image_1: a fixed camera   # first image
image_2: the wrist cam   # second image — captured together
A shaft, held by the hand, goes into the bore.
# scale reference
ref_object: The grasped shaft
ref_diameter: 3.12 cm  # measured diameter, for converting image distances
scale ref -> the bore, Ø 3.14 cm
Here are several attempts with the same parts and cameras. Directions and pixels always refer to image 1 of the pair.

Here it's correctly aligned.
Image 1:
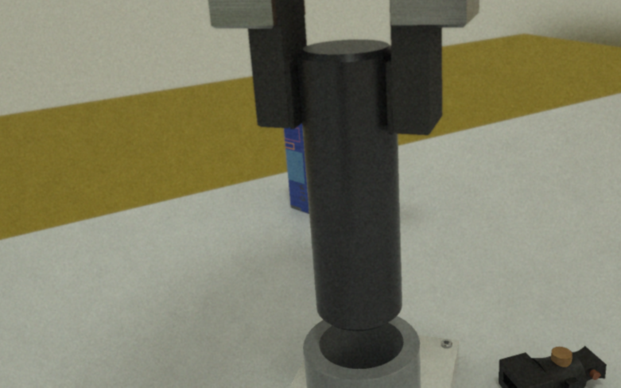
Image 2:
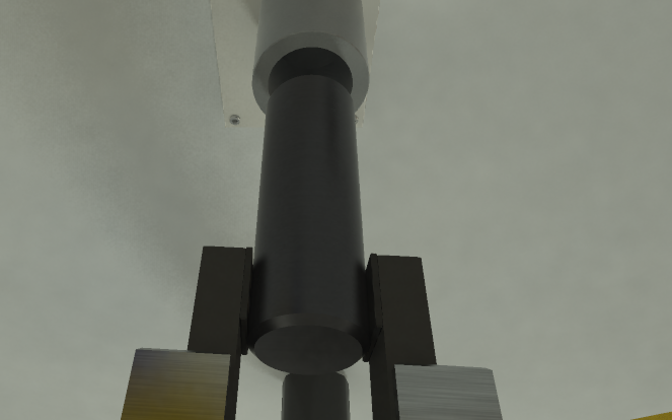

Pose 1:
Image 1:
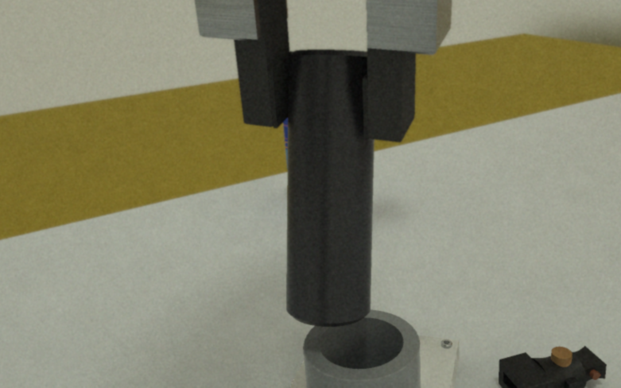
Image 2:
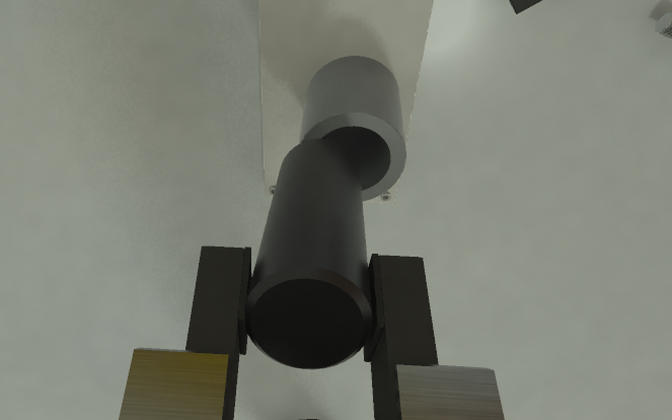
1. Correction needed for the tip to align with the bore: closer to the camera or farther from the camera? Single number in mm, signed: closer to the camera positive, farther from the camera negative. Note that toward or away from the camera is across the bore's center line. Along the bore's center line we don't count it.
3.4
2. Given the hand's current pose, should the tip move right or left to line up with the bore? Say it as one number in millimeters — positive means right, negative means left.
11.5
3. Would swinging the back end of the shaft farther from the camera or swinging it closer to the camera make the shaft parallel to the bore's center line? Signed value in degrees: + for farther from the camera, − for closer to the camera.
-13
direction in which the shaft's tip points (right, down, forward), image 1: [-0.02, 1.00, 0.10]

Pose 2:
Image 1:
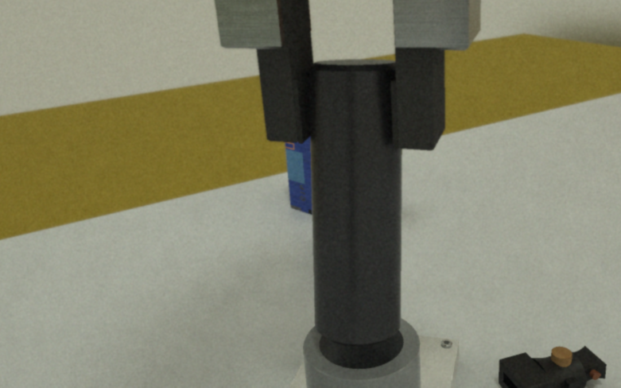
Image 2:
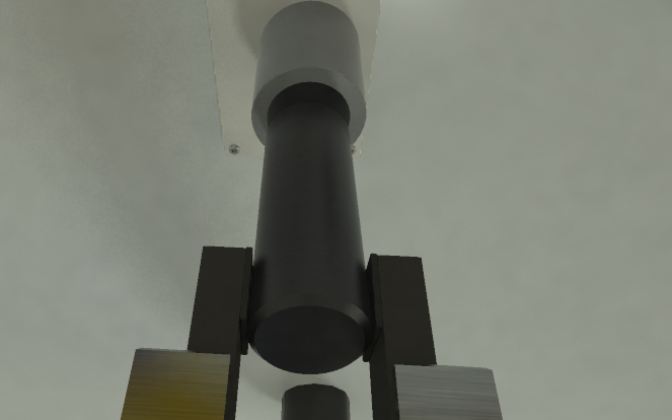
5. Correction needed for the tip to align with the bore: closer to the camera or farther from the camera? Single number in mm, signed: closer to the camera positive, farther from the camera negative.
-2.8
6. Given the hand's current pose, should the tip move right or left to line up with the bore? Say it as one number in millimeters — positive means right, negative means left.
1.0
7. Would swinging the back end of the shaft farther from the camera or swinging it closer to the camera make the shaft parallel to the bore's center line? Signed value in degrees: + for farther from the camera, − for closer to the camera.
-7
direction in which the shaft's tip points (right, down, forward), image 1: [0.01, 0.98, 0.20]

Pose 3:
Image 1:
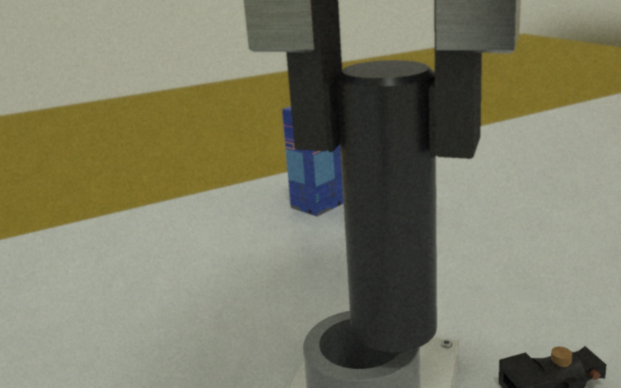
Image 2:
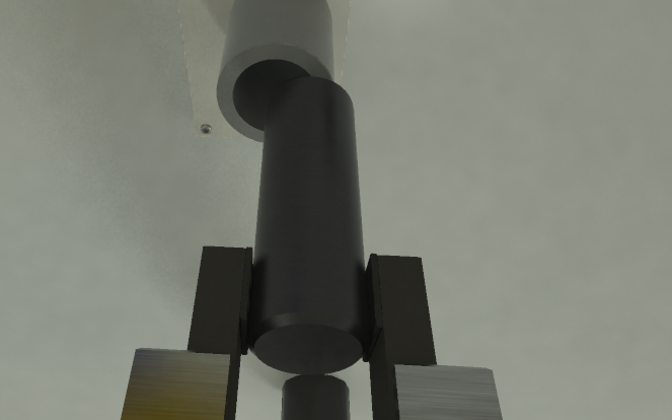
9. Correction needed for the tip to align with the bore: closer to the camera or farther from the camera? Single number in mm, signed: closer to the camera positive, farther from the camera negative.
-3.5
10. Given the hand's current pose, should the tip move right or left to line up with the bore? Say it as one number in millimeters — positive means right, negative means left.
-12.1
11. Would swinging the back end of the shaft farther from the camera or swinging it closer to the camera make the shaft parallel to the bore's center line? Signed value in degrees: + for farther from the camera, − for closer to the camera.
0
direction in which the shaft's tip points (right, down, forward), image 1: [0.05, 0.95, 0.32]
